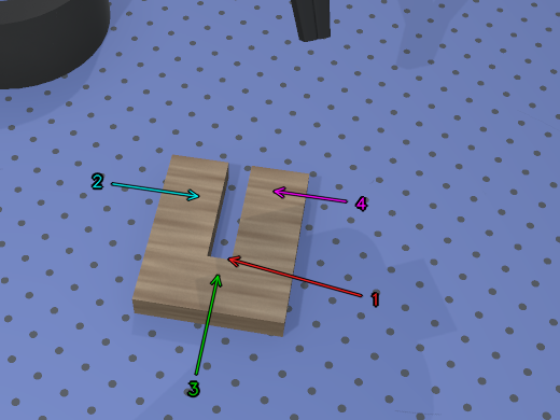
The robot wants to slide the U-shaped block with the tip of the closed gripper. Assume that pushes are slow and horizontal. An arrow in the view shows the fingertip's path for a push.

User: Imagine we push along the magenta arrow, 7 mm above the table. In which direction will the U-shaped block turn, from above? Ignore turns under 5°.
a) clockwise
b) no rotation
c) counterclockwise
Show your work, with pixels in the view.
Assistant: The push goes from (346, 201) to (274, 191).
In the view, it goes mostly left.
The center of mass is at (224, 244).
The push's line passes above the center of mass.
Pushing left, above the center of mass, turns it counterclockwise.
Answer: c
